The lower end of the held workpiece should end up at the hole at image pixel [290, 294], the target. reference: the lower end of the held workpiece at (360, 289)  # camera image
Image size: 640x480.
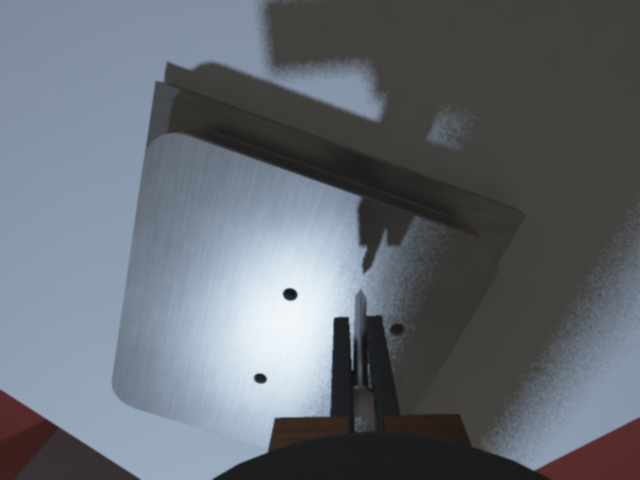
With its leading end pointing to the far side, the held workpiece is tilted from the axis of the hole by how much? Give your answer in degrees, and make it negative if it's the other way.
0

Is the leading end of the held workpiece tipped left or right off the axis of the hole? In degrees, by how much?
2° right

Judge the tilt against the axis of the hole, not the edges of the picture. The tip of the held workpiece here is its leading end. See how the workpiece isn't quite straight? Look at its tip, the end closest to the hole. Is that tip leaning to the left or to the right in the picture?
Right

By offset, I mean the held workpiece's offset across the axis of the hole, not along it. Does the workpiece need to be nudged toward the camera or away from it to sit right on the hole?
Away from it

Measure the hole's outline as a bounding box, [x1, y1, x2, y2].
[283, 288, 296, 300]

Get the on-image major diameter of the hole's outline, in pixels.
13

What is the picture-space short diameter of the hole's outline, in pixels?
11

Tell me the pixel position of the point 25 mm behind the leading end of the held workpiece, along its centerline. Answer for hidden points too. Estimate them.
(360, 328)

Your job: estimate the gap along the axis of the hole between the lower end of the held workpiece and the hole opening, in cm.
0.55

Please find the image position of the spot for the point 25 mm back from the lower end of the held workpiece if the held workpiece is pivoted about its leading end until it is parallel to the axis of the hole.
(363, 328)

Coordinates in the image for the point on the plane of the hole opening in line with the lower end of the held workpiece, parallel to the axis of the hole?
(360, 282)
